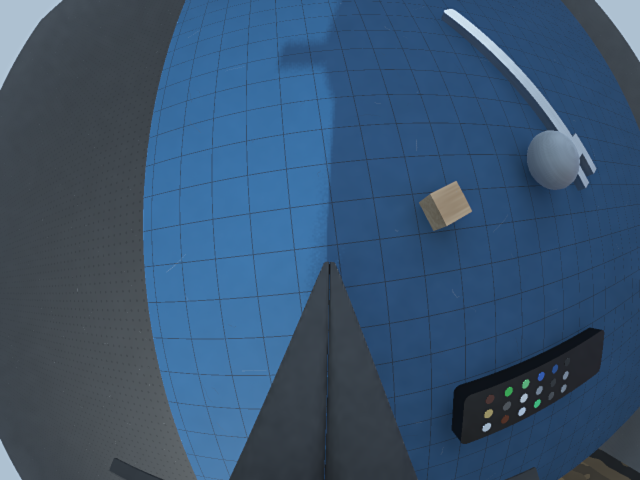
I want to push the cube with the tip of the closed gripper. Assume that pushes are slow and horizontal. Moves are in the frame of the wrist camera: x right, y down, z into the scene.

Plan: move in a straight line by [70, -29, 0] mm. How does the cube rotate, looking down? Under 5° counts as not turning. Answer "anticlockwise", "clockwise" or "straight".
anticlockwise

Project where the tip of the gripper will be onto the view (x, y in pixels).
[443, 217]
